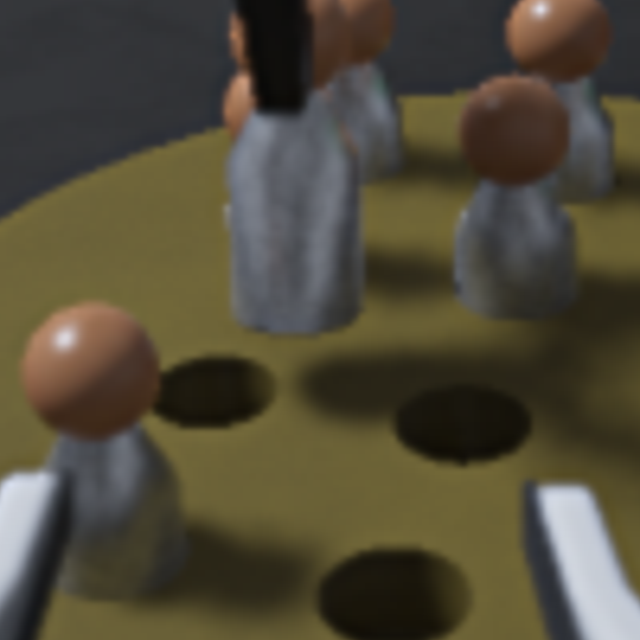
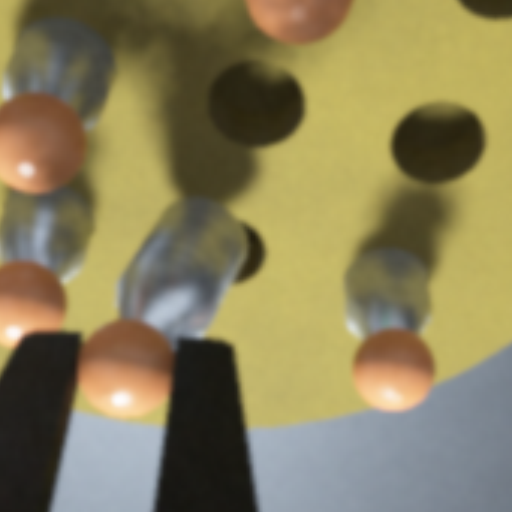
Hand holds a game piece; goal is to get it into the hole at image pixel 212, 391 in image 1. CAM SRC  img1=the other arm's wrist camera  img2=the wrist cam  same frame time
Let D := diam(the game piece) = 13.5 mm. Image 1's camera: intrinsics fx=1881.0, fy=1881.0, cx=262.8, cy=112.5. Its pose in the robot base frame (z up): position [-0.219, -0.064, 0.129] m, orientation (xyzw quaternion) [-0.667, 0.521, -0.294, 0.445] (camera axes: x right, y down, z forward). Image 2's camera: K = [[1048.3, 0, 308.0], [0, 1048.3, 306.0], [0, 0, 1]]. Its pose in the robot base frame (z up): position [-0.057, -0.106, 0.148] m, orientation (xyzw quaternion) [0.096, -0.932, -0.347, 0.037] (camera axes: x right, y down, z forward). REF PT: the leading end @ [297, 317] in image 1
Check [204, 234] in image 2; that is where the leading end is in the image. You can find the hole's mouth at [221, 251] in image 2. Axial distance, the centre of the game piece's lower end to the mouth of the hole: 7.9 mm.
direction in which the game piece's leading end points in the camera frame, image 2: [0.25, -0.61, 0.75]
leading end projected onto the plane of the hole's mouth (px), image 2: [208, 202]
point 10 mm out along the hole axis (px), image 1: [204, 309]
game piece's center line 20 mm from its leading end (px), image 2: [154, 321]
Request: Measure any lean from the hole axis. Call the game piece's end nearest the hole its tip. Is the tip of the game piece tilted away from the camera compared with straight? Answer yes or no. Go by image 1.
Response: no
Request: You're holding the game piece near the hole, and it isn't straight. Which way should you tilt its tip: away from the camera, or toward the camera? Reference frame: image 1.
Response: away
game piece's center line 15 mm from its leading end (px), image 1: [295, 175]
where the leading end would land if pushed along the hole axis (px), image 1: [302, 381]
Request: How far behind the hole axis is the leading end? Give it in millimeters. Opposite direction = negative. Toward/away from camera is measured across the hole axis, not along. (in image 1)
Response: 0.3
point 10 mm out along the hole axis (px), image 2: [217, 293]
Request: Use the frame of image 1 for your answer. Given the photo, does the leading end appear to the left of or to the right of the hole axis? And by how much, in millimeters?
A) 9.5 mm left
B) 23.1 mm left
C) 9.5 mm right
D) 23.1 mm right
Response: C
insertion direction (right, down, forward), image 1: [0.07, 0.90, 0.43]
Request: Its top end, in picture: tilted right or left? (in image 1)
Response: right
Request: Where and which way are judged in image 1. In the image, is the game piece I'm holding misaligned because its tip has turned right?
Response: No
